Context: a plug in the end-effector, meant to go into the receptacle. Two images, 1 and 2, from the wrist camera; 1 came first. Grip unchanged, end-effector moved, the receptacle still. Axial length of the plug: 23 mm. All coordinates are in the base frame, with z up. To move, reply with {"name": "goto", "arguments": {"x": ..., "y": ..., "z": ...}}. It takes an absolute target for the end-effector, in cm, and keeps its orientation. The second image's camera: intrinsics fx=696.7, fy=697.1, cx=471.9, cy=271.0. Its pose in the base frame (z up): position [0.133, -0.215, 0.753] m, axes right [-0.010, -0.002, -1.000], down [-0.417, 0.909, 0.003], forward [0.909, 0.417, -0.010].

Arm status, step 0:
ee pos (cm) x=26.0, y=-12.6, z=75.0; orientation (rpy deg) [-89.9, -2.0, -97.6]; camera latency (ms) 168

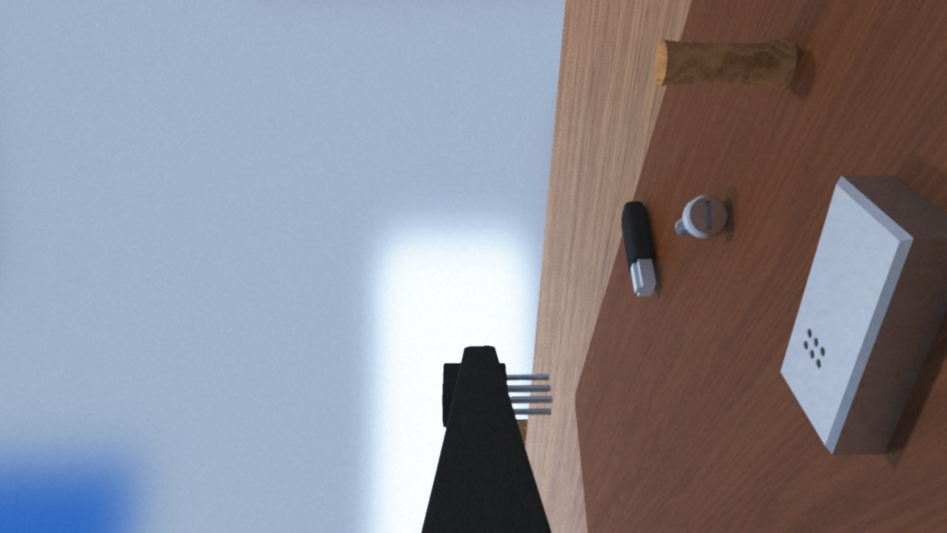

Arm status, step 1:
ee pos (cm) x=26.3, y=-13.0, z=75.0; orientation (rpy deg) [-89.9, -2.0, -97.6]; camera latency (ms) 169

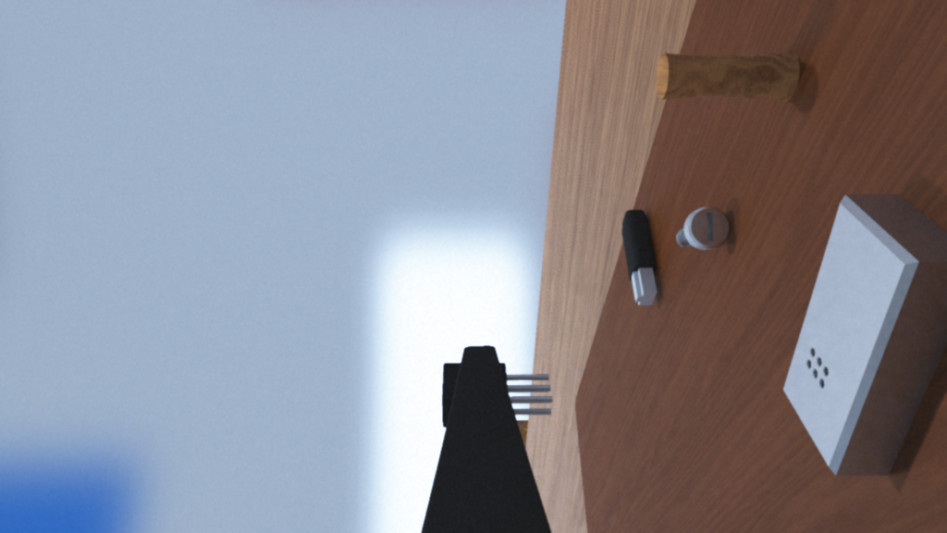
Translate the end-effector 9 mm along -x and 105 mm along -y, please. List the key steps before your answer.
Now at x=26.3, y=-13.0, z=75.0
Move by x=-0.9, y=-10.5, z=0.0
x: 26.3 - 0.9 = 25.4
y: -13.0 - 10.5 = -23.5
z: 75.0 + 0.0 = 75.0
So: {"name": "goto", "arguments": {"x": 25.4, "y": -23.5, "z": 75.0}}

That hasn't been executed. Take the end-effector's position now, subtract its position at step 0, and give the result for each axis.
x=0.3, y=-0.4, z=0.0

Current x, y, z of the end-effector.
x=26.3, y=-13.0, z=75.0
